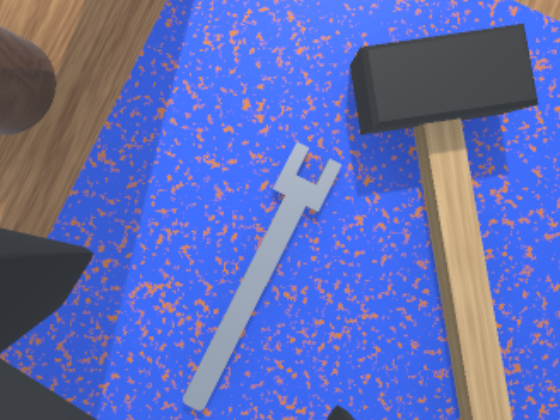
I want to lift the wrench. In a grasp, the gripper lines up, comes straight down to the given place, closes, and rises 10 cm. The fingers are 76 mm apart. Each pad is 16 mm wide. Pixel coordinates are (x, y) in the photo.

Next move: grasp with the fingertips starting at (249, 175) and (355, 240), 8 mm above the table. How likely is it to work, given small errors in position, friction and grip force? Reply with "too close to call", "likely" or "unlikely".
too close to call
